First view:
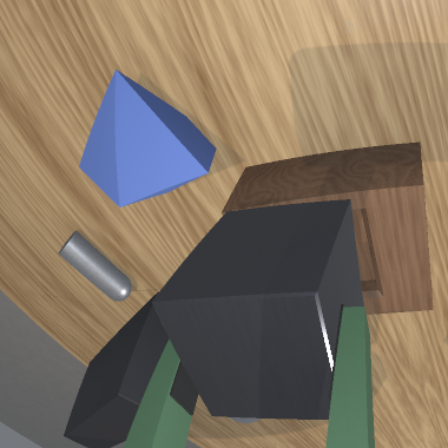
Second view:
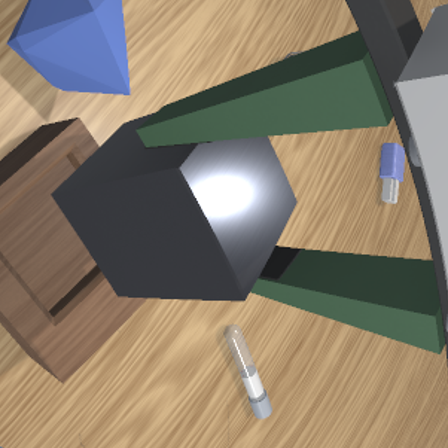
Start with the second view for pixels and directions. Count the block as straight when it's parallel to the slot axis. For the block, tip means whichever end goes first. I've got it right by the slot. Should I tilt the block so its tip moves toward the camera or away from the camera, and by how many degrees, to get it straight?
Tip away from the camera, 8.2°
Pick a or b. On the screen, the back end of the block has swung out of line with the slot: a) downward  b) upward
b
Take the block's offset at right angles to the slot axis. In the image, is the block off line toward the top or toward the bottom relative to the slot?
Toward the top
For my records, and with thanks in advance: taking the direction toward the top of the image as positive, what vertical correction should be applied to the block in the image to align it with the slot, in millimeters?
-11.5 mm
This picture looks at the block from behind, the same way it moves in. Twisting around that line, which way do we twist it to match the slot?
Counterclockwise.
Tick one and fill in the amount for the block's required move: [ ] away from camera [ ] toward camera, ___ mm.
Toward camera, 9.7 mm
